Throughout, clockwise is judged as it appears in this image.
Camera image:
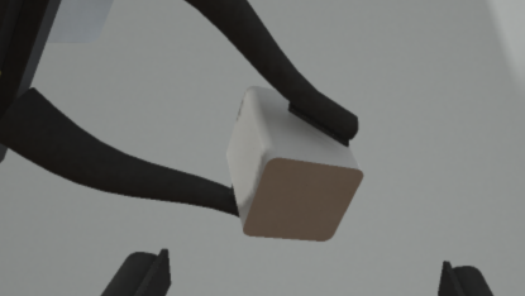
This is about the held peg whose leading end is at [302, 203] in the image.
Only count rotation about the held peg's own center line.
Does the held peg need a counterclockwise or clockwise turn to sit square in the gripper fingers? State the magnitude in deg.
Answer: 14 degrees clockwise
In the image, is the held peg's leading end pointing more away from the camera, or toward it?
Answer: Toward
